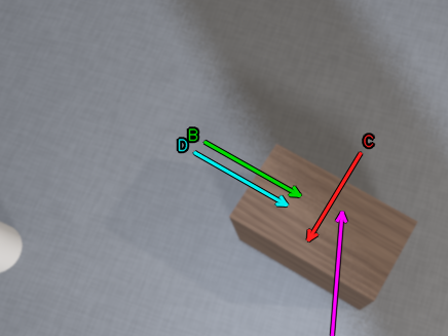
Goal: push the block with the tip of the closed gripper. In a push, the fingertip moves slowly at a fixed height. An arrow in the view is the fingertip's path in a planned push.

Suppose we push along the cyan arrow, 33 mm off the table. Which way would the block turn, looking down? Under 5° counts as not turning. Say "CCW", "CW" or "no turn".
no turn
